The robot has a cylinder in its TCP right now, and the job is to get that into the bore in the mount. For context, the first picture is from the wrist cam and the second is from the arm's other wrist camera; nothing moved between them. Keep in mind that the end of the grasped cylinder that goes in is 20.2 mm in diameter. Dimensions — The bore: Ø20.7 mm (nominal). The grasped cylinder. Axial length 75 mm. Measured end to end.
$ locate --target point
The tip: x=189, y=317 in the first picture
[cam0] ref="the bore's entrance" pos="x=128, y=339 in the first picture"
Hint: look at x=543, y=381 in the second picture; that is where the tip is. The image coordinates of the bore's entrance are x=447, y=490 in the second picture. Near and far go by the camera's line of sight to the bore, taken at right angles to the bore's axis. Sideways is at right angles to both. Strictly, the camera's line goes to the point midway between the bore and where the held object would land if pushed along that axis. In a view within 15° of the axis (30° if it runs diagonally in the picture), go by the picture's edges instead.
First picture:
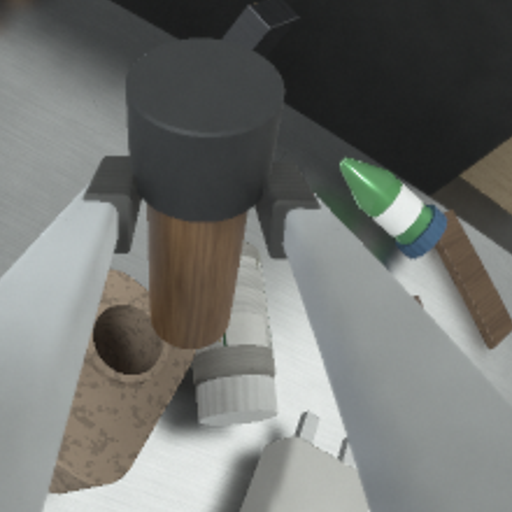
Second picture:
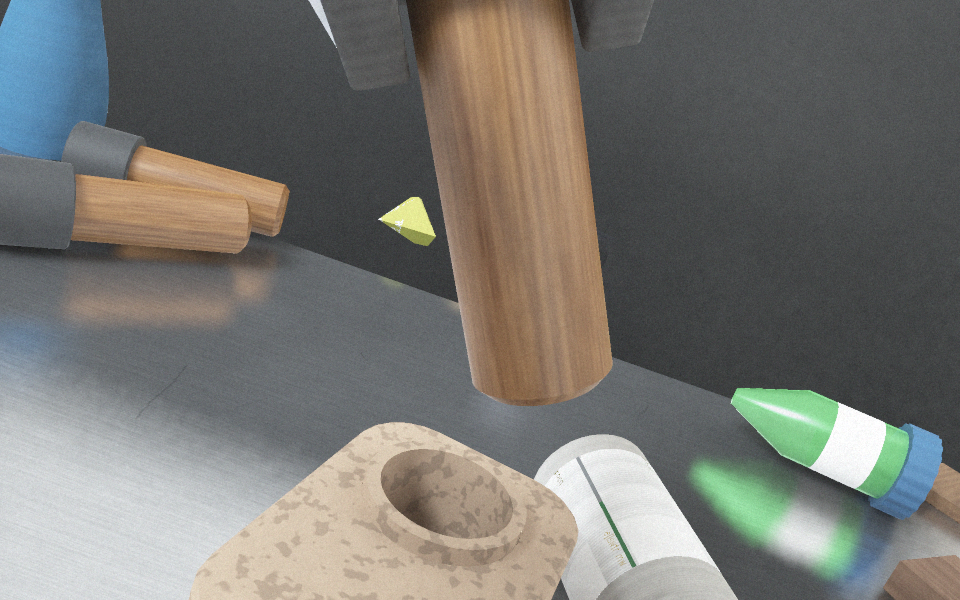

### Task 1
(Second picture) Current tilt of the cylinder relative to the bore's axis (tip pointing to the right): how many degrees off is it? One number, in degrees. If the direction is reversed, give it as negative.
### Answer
+27
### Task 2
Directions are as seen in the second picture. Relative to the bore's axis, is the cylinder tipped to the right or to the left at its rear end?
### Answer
left
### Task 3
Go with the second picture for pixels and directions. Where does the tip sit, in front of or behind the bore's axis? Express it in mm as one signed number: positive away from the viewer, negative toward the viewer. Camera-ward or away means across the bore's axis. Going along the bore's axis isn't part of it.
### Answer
+3.2
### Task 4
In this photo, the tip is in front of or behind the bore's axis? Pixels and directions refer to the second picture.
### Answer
behind
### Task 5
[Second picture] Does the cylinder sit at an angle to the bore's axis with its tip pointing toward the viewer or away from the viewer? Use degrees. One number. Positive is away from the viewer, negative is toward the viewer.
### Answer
0
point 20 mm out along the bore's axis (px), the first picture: x=159, y=315
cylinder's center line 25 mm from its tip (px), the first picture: x=194, y=260
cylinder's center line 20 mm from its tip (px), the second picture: x=523, y=246
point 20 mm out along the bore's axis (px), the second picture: x=488, y=377
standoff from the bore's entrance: 21.1 mm
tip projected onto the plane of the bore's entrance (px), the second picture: x=497, y=497
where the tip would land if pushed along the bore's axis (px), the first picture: x=154, y=342
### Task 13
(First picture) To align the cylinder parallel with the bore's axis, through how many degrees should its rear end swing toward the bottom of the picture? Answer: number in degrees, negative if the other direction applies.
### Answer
+24
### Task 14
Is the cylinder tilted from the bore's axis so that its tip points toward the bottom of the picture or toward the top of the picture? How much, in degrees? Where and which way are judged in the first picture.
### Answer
24° down
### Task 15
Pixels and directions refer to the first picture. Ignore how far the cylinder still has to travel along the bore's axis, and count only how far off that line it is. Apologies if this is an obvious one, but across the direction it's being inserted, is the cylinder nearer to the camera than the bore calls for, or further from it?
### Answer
further
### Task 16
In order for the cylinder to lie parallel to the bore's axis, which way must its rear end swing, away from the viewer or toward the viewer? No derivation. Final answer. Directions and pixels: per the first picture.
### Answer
away
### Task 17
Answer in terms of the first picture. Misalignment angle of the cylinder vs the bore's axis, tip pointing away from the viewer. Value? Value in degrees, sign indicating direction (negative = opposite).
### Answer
+14
